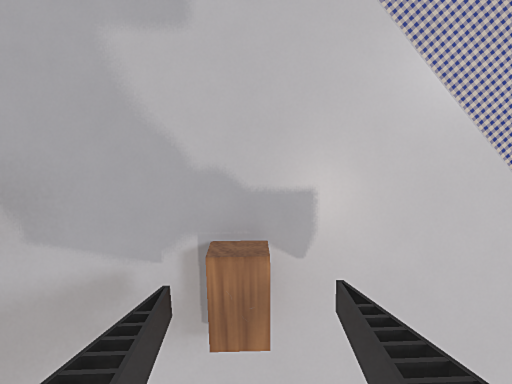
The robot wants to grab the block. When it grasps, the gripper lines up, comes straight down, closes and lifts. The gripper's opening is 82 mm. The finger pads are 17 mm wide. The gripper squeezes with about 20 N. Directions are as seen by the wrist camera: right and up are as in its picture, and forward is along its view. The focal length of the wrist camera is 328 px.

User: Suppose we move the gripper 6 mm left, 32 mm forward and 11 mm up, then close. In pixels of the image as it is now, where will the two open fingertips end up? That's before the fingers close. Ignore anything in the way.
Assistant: [175, 264] and [313, 260]

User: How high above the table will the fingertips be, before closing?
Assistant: 15 mm

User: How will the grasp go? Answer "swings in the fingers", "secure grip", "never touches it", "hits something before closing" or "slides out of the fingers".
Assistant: secure grip
